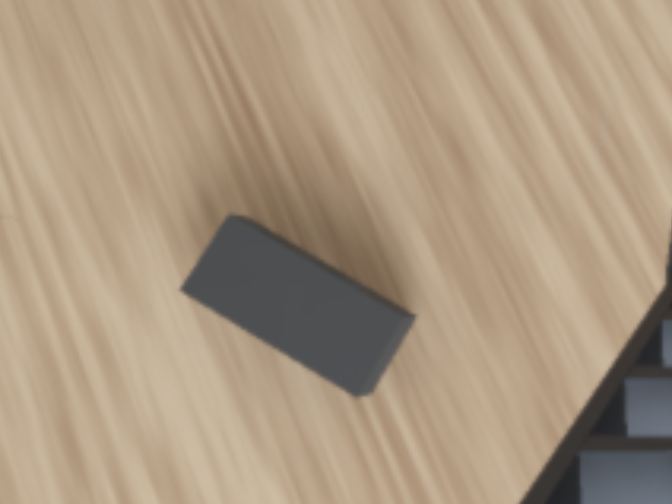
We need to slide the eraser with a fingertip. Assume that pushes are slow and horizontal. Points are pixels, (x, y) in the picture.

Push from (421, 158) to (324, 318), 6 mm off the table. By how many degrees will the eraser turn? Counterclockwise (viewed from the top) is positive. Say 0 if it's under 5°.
-37
